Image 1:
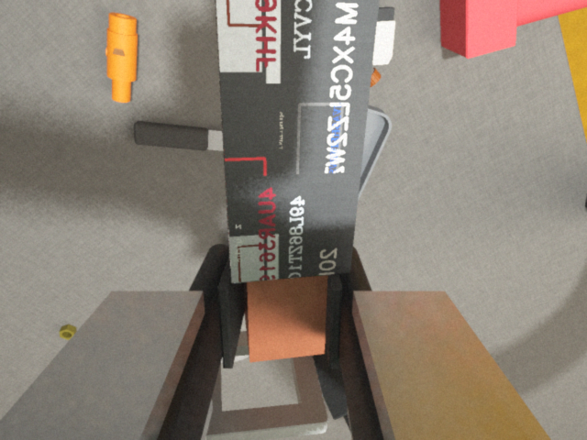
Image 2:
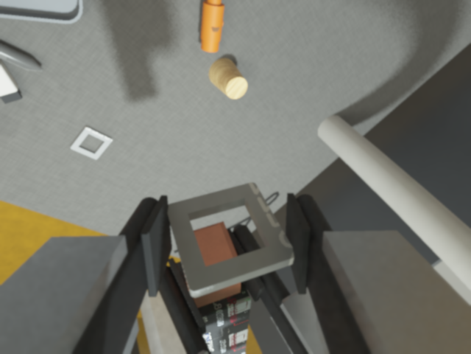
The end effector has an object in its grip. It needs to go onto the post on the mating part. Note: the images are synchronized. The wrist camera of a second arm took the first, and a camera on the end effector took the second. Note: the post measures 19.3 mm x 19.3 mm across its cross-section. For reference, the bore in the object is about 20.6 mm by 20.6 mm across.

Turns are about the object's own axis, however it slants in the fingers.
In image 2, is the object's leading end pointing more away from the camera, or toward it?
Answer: away
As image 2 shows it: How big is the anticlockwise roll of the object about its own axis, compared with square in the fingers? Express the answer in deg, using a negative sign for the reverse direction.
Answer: 20
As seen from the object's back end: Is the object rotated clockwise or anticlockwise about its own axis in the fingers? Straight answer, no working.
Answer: anticlockwise
